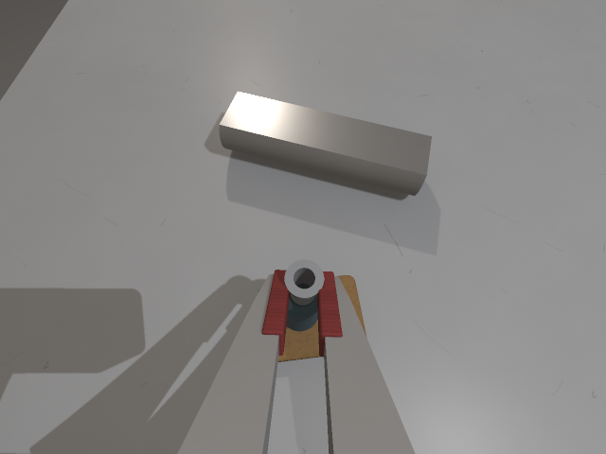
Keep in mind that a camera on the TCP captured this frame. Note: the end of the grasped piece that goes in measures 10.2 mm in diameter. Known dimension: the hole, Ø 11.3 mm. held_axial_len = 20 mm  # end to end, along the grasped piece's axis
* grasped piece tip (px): (303, 292)
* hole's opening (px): (301, 292)
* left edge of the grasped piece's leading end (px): (290, 291)
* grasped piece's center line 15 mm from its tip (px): (304, 282)
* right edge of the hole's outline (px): (315, 294)
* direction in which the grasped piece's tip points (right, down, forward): [-0.03, 0.43, 0.90]
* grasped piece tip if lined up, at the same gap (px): (301, 292)
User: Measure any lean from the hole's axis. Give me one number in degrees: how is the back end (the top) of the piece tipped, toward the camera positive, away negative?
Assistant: +2°
